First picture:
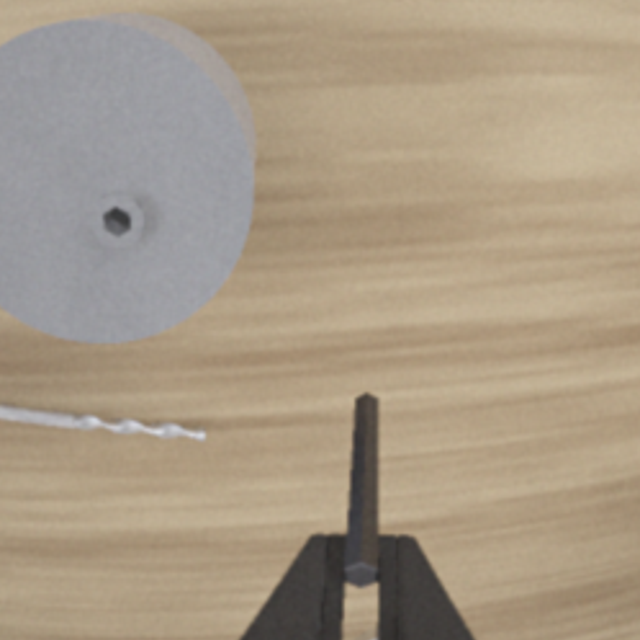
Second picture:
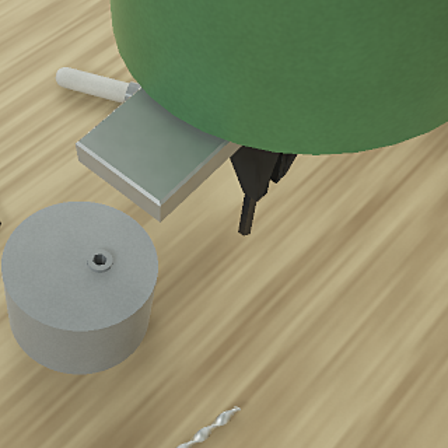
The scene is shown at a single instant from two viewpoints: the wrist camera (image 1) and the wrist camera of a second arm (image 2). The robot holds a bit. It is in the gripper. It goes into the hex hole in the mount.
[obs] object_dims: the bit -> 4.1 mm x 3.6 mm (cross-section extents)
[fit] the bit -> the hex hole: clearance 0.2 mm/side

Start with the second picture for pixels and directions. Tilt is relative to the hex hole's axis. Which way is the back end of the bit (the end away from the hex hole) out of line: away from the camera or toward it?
Toward it
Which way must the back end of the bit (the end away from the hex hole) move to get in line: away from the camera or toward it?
Away from the camera
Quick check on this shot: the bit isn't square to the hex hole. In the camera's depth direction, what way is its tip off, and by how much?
Away from the camera, 7.0°
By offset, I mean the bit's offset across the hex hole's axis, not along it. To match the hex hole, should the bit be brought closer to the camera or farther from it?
Closer
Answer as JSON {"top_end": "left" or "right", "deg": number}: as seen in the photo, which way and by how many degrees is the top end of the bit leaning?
{"top_end": "left", "deg": 5.5}
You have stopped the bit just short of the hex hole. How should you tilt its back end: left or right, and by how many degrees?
Right, 5.5°
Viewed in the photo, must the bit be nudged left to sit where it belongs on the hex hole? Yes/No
Yes
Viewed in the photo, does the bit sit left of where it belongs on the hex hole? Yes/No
No
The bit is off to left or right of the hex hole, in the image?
Right
